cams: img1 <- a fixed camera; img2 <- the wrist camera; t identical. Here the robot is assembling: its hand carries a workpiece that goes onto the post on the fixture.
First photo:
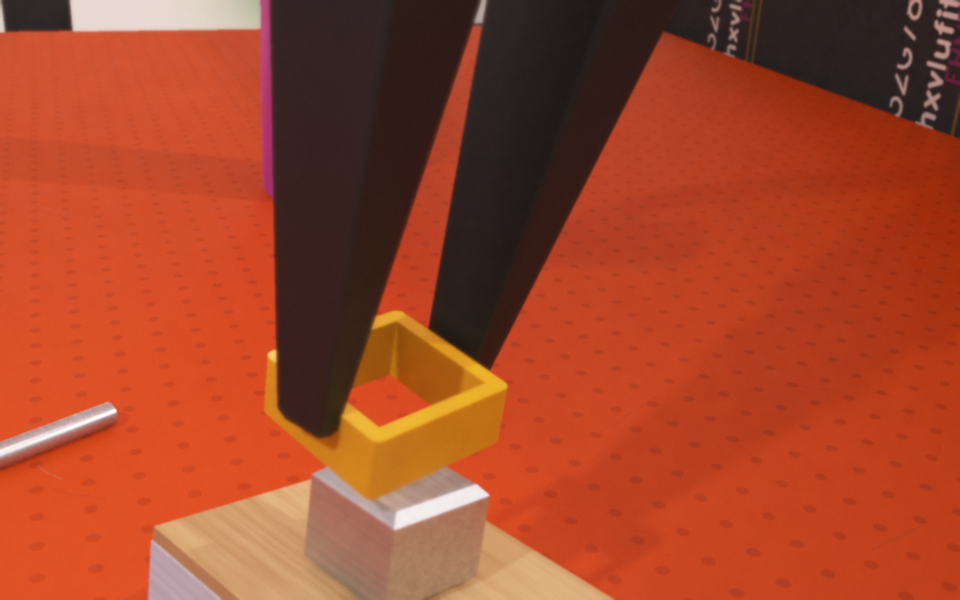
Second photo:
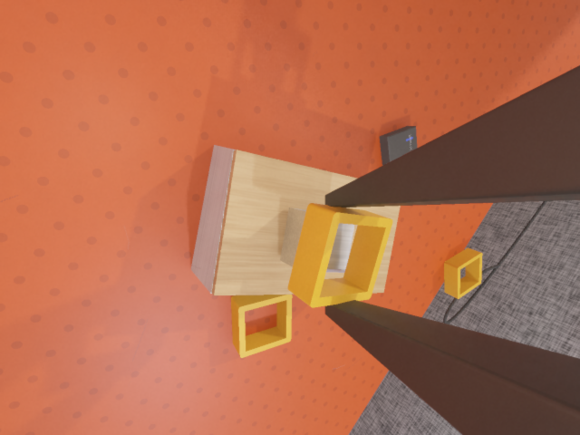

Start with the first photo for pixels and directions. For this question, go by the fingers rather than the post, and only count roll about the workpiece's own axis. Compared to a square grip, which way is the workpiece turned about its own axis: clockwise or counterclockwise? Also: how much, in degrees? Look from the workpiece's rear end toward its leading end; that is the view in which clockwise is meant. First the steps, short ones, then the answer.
Across its leading end, its midline runs from (312, 455) to (443, 400)
Square in the fingers, that would run from (316, 458) to (439, 397)
So it's rolled about 4° clockwise
=> 4° clockwise
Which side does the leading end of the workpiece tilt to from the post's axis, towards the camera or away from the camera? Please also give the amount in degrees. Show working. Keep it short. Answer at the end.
If it were straight, the workpiece would be seen about 65° from end-on
It's seen about 54° from end-on
Its rear end leans 65 - 54 = 11° towards the camera, so its leading end points away from the camera
=> 11° away
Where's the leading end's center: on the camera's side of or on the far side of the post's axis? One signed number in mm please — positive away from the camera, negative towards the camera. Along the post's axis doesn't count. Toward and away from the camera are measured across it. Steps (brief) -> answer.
The first photo: leading end at (381, 426), post at (402, 475)
The second photo: leading end at (329, 248), post at (332, 245)
Let g be the gap along the axis, d the offset away from the first photo's camera, and s the offset to the right in the first photo
s ≈ -5.1 mm
In the first photo it looks 9.0 mm out along the axis: 0.89 g + 0.46 d + 0.01 s = 9.0
In the second photo it looks -0.8 mm out along the axis: 0.64 g - 0.65 d + 0.41 s = -0.8
Solving: g = 7.4 mm, d = 5.3 mm
=> +5.3
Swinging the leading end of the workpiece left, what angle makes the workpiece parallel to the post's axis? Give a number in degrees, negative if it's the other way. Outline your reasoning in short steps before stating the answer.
Leading end at (381, 426)
10 mm back along its center line: (386, 384)
If it were straight, that would be at (386, 379)
The difference has a component of 0.6 px right
At about 5.22 px/mm, that's 0.6 / 5.22 = 0.1 mm
Its rear end leans asin(0.1 / 10) = 1° that way, so its leading end points left
=> -1
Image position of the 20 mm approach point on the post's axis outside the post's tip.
(413, 380)
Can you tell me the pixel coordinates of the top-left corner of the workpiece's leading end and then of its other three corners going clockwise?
(260, 410), (391, 362), (500, 442), (368, 503)
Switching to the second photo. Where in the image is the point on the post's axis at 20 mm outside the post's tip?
(365, 256)
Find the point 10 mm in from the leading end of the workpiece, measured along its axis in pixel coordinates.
(348, 257)
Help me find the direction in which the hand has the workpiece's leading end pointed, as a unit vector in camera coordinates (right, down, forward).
[-0.59, -0.27, 0.76]
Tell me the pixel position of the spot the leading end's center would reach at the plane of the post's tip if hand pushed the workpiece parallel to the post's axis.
(318, 244)
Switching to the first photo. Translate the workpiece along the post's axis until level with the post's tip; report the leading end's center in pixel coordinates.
(377, 460)
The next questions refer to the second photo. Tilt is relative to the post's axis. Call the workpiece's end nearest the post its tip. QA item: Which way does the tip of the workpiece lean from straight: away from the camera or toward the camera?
The tip leans 10° toward the camera.
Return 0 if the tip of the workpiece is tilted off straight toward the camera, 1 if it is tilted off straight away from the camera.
0
